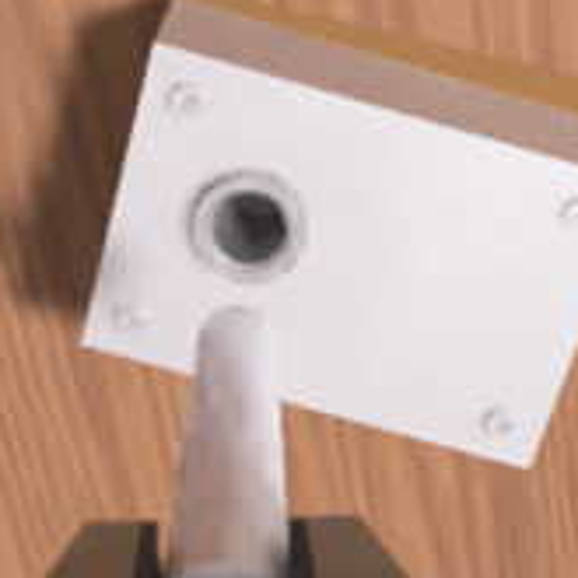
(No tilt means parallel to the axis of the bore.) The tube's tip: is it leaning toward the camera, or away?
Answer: away

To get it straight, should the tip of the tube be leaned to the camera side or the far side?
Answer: Lean it 15° to the camera side.

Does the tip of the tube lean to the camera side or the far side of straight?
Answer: It leans to the far side, by 15°.

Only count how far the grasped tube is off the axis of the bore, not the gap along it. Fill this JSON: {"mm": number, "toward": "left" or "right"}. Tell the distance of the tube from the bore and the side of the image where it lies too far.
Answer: {"mm": 1.5, "toward": "right"}

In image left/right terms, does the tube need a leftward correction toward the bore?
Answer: Yes

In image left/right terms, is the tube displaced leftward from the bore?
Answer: No

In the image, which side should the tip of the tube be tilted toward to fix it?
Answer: Right
